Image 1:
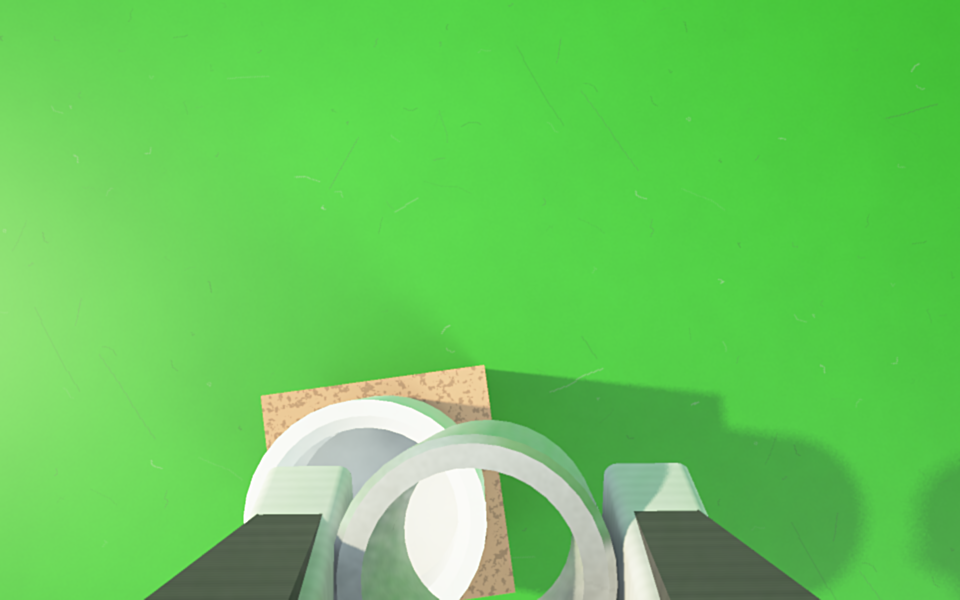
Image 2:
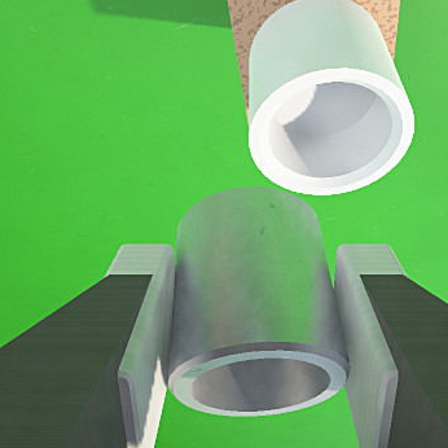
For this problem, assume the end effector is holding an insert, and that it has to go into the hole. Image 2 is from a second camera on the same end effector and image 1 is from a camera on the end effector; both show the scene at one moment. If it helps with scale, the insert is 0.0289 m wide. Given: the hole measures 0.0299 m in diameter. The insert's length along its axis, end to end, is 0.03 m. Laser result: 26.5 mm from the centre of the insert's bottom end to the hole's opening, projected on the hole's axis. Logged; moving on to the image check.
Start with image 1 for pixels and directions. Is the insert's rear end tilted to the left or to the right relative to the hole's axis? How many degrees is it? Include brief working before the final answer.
Leading end at (487, 529)
30 mm back along its center line: (471, 580)
If it were straight, that would be at (491, 580)
The difference has a component of 19.4 px to the left
At about 10.05 px/mm, that's 19.4 / 10.05 = 1.9 mm
Its rear end leans asin(1.9 / 30) = 4° that way, so its leading end points to the right
Final answer: left, 4°
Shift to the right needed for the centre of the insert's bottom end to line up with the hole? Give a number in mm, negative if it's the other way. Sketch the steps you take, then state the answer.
Leading end at (487, 529), hole at (365, 521)
Gap along the axis ≈ 26.5 mm
Pushed straight in, it lands at (485, 502)
Its miss has a component of 120.6 px to the right
Scale that way ≈ 6.2 px/mm
Offset = 120.6 / 6.2 = 19.5 mm
Final answer: -19.5
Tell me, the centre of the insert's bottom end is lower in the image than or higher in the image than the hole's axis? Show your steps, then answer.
Leading end at (487, 529), hole at (365, 521)
Gap along the axis ≈ 26.5 mm
Pushed straight in, it lands at (485, 502)
Its miss has a component of 19.3 px toward the top of the picture
Scale that way ≈ 6.3 px/mm
Offset = 19.3 / 6.3 = 3.1 mm
Final answer: higher
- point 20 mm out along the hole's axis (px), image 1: (347, 544)
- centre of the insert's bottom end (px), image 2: (248, 235)
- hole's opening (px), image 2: (330, 139)
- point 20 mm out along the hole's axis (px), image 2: (341, 202)
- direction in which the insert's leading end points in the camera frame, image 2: [-0.06, -0.72, 0.69]
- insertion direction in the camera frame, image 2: [0.00, -0.72, 0.69]
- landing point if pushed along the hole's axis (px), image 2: (249, 148)
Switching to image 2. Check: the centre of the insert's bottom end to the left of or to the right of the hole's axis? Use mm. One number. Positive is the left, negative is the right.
19.7
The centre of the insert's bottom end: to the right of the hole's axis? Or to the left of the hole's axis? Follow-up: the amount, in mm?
left, 19.7 mm
